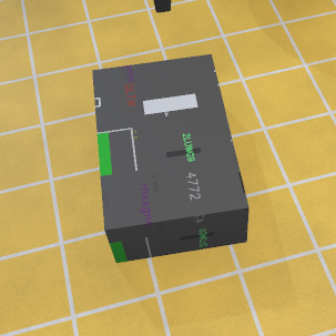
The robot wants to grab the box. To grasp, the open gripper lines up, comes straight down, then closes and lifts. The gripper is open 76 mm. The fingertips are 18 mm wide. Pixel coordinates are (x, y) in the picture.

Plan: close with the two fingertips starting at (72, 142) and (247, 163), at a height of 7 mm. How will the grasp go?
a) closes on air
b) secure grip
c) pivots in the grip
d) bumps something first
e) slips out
b
